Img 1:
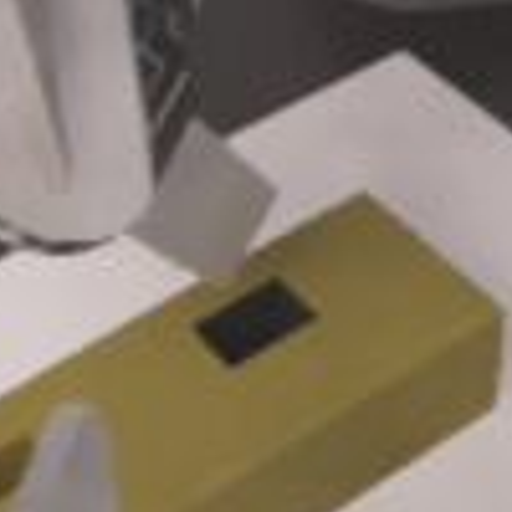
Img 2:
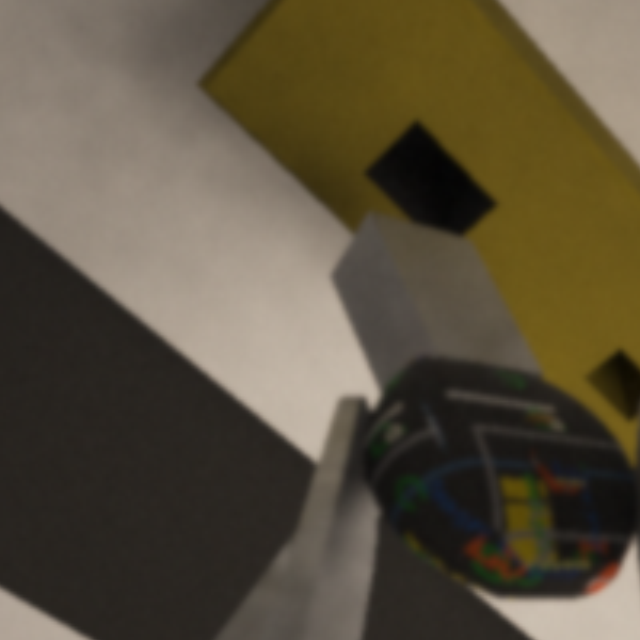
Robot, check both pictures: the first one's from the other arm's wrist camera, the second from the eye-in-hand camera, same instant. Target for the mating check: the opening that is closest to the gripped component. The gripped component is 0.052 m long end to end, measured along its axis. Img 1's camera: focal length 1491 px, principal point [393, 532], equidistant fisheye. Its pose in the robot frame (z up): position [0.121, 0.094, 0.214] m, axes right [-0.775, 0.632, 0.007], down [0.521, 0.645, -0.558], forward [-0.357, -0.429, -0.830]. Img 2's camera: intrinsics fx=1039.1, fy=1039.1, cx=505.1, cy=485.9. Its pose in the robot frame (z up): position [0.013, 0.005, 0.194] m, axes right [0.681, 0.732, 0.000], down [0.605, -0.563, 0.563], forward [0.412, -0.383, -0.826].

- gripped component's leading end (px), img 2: [400, 255]
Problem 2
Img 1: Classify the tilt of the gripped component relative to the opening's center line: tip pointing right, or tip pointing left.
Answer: right
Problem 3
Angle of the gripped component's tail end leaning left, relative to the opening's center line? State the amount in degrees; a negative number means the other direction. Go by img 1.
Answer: 26
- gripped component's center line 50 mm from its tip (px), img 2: [550, 564]
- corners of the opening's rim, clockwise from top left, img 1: [188, 326], [276, 276], [320, 317], [231, 370]
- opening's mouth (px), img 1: [254, 321]
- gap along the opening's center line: 16.4 mm
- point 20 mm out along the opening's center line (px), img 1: [245, 227]
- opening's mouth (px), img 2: [431, 188]
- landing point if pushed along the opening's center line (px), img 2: [409, 212]
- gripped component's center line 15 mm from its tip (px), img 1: [174, 189]
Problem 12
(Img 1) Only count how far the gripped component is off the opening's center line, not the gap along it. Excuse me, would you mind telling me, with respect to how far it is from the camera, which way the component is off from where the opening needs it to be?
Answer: Too far from the camera
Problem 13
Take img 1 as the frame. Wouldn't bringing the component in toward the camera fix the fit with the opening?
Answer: Yes
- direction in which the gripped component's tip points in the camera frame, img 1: [0.38, 0.19, 0.91]
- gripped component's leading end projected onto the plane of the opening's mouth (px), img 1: [234, 305]
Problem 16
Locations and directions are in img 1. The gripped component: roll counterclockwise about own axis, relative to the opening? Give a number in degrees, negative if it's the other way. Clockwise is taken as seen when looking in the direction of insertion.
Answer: 15
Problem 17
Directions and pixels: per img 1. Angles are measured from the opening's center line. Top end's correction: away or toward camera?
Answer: away
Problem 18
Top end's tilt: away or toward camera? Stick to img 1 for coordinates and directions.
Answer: toward
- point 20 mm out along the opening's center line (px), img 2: [421, 240]
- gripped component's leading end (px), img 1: [226, 228]
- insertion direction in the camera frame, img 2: [0.00, -0.56, 0.83]
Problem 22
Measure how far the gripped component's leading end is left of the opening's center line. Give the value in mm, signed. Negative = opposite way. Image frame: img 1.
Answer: 2.7
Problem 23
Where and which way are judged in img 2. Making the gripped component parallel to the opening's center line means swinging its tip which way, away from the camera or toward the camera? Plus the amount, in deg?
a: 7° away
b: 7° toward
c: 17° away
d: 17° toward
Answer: c
